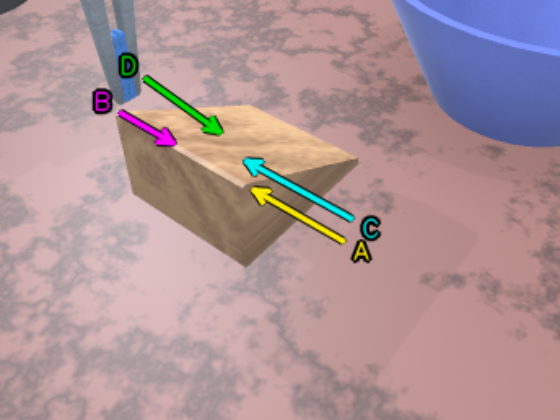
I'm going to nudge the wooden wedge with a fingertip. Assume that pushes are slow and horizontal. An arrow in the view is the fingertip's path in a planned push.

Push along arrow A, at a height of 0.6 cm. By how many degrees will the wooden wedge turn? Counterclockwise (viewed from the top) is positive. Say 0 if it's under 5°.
0
